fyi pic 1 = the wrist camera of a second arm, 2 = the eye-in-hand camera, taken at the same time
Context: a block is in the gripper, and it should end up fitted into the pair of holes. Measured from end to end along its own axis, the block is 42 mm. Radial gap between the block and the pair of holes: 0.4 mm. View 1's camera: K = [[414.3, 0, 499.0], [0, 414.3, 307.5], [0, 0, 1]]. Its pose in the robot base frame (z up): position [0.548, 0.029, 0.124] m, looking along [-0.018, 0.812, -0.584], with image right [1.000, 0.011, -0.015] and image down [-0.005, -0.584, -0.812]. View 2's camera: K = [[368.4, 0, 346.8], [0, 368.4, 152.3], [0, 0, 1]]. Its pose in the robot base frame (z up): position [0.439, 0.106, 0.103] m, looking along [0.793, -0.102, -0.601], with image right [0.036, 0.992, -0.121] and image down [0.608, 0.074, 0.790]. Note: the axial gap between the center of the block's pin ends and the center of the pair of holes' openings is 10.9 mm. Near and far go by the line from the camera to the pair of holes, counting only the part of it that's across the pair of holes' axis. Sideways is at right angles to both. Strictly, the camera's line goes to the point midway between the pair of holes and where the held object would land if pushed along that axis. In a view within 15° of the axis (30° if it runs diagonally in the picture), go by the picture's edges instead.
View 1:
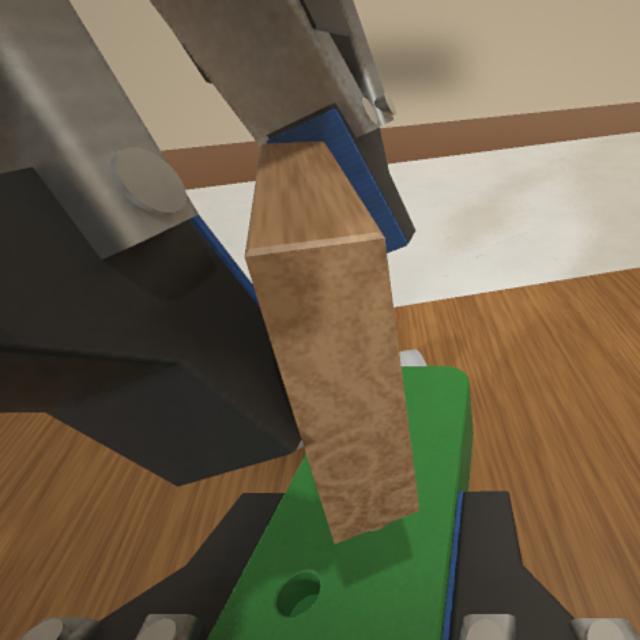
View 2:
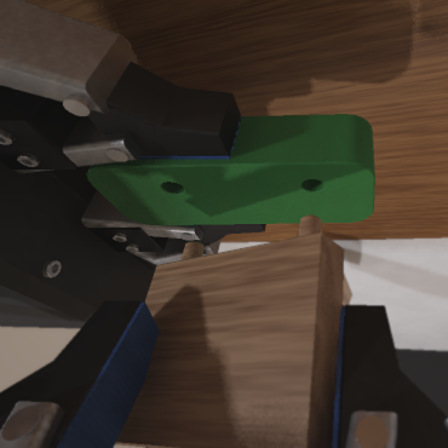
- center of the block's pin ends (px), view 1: (355, 425)
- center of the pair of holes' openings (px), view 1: (343, 481)
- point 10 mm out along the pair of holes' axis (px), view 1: (330, 440)
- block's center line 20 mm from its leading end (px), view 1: (333, 326)
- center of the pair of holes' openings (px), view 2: (242, 187)
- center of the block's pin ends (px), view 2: (249, 232)
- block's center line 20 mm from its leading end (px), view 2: (232, 319)
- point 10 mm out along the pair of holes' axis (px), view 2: (235, 222)
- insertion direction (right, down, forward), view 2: [0.00, -0.78, 0.62]
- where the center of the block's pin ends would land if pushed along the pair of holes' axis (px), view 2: (255, 194)
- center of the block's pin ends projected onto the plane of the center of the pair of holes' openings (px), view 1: (367, 469)

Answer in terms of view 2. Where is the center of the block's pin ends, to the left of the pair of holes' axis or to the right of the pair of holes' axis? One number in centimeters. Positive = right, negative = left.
+0.37

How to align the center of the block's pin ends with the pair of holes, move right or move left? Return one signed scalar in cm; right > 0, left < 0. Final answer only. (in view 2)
-0.37

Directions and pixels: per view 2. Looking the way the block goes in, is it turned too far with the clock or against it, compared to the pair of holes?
Against it

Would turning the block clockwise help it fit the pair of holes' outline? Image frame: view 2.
Yes.

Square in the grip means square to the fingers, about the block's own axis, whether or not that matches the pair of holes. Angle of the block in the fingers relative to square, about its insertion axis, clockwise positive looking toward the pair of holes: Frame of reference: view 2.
-26°

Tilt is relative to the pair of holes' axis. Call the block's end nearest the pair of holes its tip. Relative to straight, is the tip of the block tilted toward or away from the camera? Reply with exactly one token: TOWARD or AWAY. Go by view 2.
TOWARD

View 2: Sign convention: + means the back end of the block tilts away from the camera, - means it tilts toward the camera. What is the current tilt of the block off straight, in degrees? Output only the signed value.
+3

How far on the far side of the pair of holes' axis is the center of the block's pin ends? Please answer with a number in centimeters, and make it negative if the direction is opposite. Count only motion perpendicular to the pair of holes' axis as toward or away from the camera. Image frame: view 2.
+0.24

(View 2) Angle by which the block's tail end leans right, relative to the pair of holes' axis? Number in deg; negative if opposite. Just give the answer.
0

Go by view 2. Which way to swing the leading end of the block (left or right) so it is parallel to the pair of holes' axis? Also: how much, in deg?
0°

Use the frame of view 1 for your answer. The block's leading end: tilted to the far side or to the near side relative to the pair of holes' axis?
far side

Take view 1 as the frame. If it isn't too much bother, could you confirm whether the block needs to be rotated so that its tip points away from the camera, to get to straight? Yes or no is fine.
No
